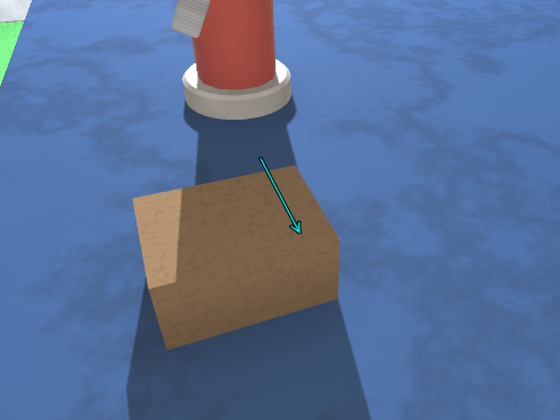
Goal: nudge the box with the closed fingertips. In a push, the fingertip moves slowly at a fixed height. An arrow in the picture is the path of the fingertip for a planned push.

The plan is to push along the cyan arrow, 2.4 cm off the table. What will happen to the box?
It slides, and turns clockwise by about 40° (seen from above).
